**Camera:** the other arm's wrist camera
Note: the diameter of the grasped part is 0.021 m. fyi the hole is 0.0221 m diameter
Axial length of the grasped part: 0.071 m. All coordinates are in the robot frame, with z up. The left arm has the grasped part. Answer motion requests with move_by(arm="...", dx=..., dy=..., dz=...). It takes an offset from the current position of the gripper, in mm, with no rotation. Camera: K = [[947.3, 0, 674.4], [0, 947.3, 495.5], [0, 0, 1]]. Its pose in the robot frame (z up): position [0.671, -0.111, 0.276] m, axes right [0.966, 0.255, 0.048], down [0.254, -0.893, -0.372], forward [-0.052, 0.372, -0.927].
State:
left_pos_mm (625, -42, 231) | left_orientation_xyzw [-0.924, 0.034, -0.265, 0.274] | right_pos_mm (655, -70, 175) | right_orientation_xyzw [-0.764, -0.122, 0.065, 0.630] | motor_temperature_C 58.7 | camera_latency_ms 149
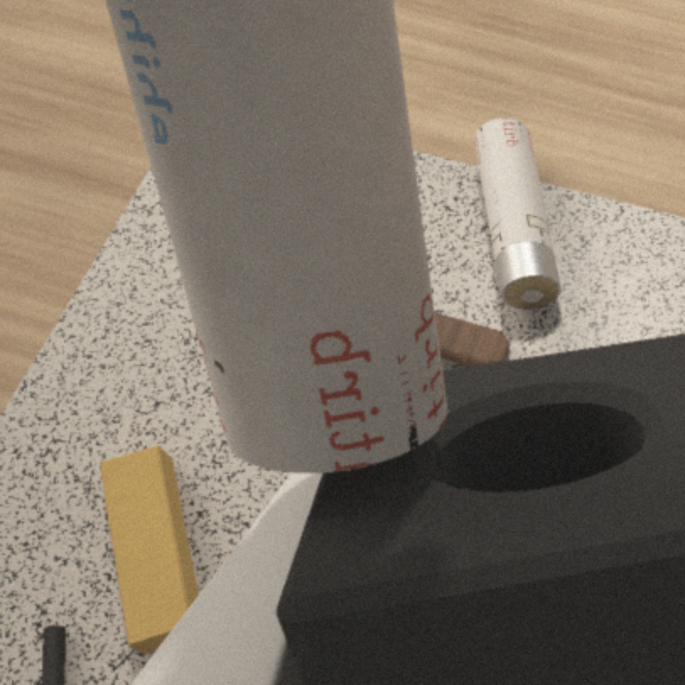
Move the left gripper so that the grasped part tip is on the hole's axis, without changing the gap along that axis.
move_by(arm="left", dx=17, dy=9, dz=0)
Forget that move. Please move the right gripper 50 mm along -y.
move_by(arm="right", dx=0, dy=-50, dz=0)
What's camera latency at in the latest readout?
149 ms
